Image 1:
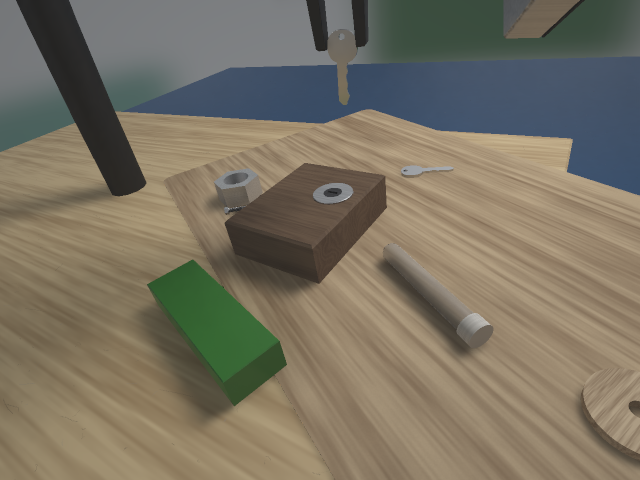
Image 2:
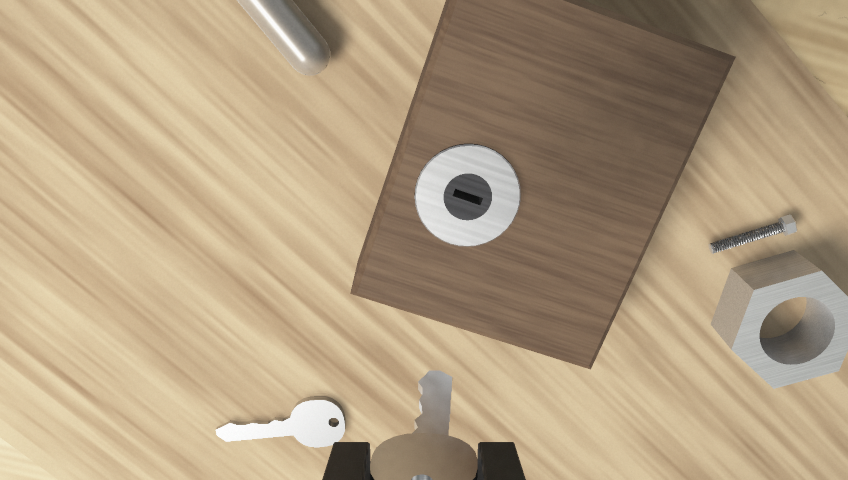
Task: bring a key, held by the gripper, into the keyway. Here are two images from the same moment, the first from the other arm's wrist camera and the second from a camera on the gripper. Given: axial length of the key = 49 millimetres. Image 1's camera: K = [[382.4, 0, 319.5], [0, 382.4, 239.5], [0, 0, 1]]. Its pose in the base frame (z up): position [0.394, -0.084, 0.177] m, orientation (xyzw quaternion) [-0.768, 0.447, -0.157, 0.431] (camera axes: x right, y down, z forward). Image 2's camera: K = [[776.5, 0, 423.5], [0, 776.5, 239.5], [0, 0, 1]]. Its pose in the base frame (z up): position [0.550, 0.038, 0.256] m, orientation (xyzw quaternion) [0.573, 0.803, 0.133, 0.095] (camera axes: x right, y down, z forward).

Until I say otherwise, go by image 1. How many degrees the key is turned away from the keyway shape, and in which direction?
19.0° counterclockwise
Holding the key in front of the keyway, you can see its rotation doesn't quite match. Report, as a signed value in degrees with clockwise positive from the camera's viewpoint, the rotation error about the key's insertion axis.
-19.0 degrees
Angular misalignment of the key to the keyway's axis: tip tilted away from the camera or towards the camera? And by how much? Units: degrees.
Away, 2.3°
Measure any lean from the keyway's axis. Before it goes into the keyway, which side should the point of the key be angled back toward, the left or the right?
It should be angled back toward the right.
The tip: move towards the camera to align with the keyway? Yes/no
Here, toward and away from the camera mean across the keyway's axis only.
Yes
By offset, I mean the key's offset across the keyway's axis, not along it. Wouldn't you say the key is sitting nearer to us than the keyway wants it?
No
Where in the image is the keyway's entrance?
(332, 192)
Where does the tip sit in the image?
(345, 104)
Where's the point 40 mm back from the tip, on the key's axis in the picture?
(342, 44)
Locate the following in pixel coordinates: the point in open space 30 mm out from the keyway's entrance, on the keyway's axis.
(327, 156)
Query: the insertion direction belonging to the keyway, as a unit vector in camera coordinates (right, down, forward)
[0.14, 0.80, 0.58]
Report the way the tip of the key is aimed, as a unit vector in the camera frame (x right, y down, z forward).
[0.09, 0.78, 0.61]
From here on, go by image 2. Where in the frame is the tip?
(434, 374)
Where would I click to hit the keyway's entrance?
(467, 197)
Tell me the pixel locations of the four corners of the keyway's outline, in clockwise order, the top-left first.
(455, 188), (483, 198), (480, 205), (452, 196)
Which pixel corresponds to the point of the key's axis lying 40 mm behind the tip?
(423, 473)
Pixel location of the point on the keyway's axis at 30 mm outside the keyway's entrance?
(473, 228)
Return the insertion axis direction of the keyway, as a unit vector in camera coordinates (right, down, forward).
[0.00, -0.32, 0.95]
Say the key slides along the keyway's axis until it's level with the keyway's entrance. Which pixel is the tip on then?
(432, 282)
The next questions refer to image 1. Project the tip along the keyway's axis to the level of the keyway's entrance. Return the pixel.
(352, 175)
